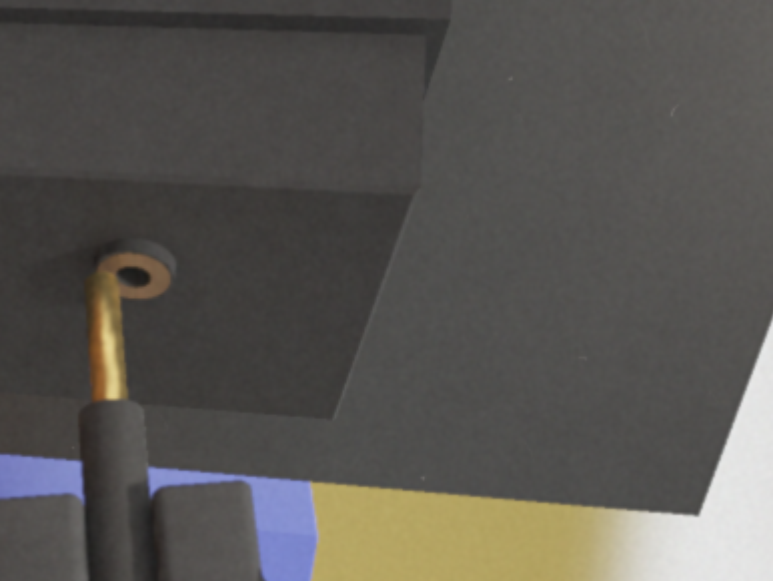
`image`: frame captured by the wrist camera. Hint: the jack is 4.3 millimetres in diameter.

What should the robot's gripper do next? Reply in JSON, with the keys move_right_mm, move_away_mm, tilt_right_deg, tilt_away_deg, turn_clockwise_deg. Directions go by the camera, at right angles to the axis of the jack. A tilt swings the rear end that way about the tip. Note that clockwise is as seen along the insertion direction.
{"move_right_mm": 3.8, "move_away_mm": 0.8, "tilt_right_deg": -11, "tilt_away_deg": 2, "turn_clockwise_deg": 0}

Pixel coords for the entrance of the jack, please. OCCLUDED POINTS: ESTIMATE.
[133, 276]

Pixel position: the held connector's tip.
[100, 278]

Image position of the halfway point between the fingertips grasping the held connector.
[117, 508]

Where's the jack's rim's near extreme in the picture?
[135, 265]

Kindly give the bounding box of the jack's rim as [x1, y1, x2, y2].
[115, 265, 151, 287]

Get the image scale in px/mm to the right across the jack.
8.5

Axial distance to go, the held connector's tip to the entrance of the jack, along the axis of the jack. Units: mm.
1 mm

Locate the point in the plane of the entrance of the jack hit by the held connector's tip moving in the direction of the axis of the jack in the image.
[102, 268]

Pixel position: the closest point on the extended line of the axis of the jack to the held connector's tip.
[131, 287]

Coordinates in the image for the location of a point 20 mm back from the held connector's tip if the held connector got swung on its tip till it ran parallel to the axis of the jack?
[77, 432]
